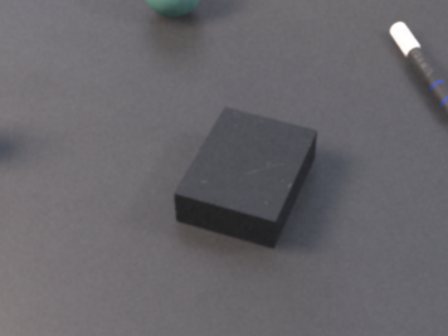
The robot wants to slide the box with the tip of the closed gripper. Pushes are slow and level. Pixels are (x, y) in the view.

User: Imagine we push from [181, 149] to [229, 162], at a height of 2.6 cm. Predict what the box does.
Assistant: It slides along with almost no turn.
